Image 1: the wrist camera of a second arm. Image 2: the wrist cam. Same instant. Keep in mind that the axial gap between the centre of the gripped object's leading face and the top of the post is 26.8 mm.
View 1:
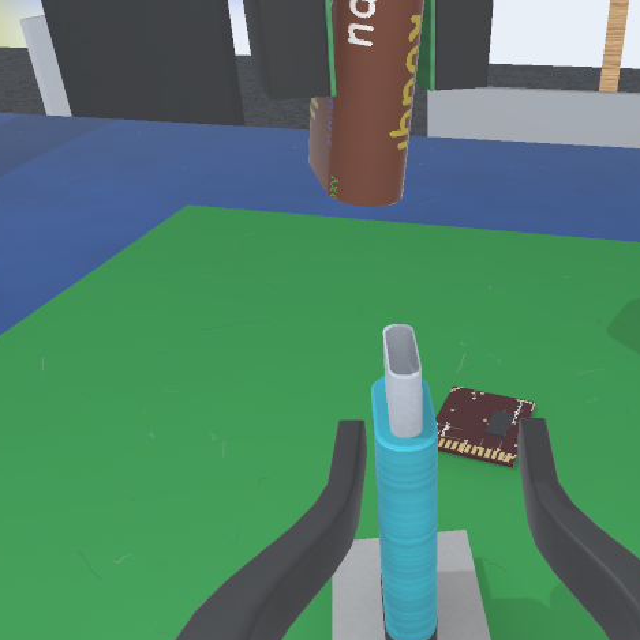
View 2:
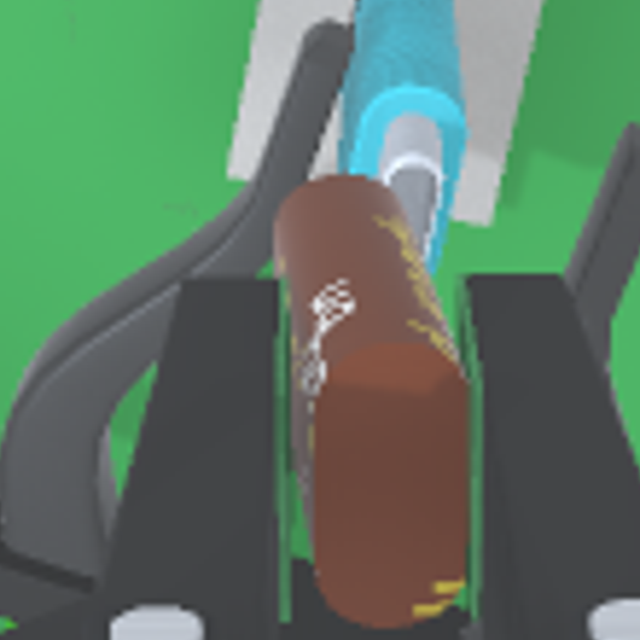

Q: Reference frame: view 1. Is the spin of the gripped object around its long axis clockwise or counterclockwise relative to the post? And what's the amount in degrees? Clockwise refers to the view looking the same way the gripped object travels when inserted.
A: Counterclockwise, 12 deg
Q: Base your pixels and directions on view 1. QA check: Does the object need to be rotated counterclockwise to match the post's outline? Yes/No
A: No
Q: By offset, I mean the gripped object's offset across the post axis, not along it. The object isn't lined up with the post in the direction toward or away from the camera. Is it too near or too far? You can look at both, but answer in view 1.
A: Too far
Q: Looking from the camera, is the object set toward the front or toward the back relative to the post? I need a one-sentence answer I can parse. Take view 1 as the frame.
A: It is set toward the back.
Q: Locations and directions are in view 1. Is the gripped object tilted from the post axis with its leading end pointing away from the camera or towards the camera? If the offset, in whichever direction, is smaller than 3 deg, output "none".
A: none
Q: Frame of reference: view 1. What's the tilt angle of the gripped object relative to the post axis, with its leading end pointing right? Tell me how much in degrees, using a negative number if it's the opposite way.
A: -7
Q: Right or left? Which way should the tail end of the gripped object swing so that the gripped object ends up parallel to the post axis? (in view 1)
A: Left
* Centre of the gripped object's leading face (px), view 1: [353, 179]
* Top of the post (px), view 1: [401, 349]
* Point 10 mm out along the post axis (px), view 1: [400, 294]
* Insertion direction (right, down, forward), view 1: [0.01, 0.85, 0.53]
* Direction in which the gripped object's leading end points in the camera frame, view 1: [-0.12, 0.85, 0.51]
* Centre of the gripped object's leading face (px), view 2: [341, 301]
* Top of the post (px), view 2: [401, 239]
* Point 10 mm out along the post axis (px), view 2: [402, 282]
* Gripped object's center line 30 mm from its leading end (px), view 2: [392, 485]
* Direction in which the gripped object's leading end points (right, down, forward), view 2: [-0.12, -0.41, 0.91]
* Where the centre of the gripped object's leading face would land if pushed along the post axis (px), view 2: [345, 183]
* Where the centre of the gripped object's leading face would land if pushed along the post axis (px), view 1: [363, 338]
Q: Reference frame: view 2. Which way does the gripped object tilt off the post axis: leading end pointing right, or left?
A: Left
